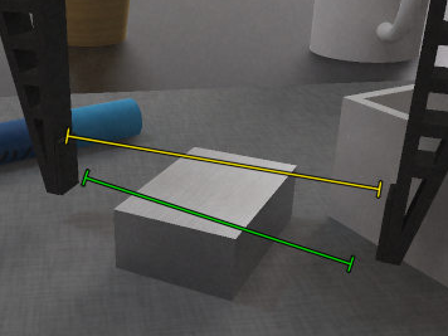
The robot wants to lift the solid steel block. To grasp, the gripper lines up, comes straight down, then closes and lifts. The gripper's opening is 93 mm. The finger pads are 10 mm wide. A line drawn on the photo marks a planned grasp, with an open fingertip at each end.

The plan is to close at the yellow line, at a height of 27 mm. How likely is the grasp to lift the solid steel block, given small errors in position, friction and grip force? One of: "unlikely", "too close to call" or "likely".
unlikely
